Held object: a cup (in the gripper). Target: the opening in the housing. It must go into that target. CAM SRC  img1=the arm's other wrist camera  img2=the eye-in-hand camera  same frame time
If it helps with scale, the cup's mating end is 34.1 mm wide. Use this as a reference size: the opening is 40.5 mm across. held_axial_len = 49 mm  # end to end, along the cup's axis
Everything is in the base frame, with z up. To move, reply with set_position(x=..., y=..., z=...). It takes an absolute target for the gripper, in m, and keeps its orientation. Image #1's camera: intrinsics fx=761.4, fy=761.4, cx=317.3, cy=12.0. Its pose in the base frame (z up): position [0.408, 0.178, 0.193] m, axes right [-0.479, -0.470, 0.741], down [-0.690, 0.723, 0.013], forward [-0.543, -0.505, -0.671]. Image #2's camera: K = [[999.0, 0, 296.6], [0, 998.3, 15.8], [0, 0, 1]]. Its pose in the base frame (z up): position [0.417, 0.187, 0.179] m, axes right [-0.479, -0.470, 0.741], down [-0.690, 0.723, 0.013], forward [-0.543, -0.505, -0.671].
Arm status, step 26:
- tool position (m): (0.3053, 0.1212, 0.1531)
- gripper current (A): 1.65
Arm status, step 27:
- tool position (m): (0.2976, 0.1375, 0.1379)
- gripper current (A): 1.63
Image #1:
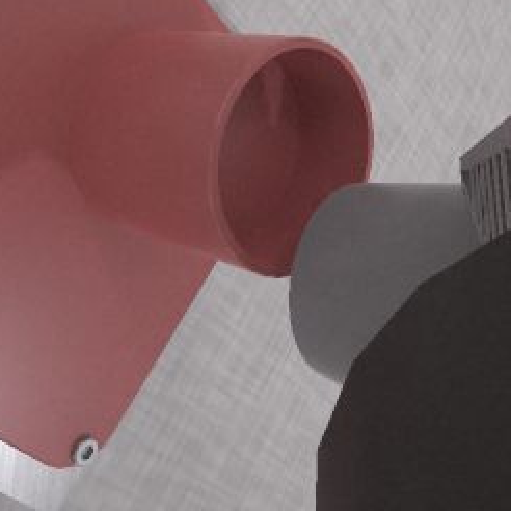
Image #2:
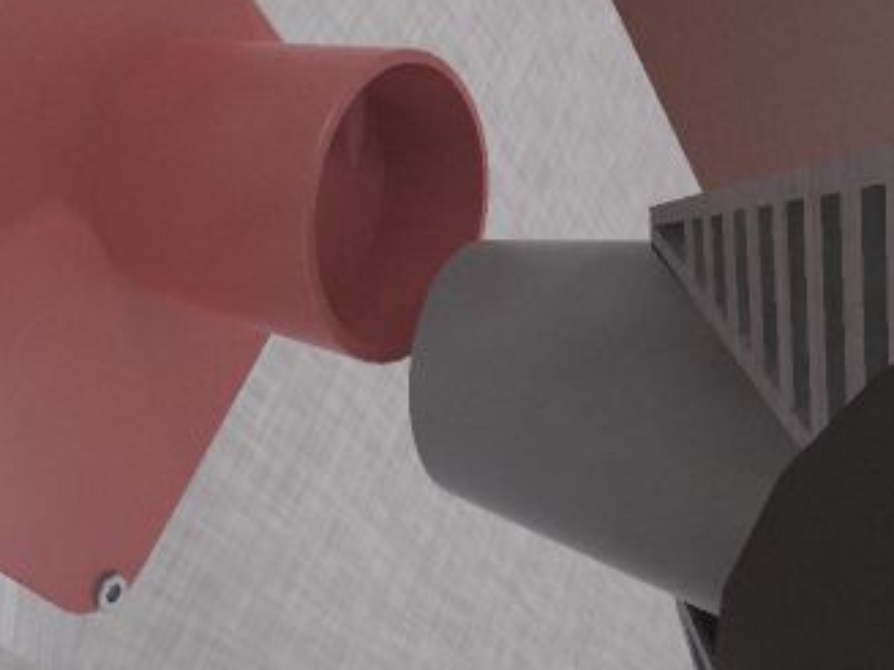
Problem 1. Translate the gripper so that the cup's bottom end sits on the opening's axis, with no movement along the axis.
set_position(x=0.3152, y=0.1246, z=0.1379)
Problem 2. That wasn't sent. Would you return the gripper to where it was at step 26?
set_position(x=0.3053, y=0.1212, z=0.1531)
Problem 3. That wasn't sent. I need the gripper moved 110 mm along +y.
set_position(x=0.2976, y=0.2475, z=0.1379)
